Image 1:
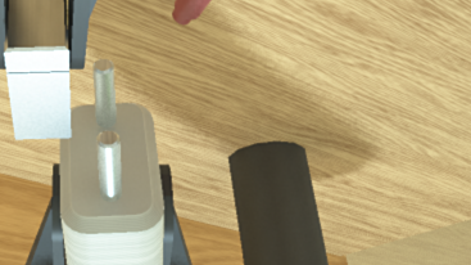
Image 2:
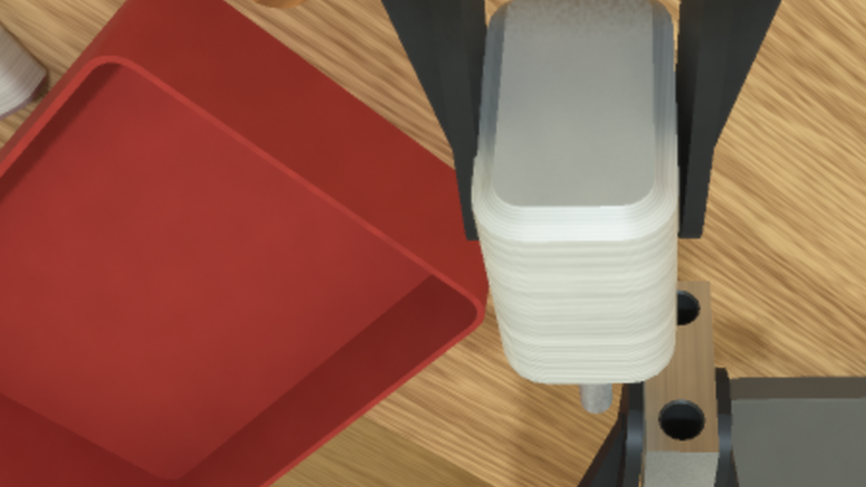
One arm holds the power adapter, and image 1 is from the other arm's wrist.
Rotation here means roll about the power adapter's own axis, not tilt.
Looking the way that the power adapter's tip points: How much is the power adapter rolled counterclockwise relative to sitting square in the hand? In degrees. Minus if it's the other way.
-2
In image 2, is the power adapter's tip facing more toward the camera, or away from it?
Away
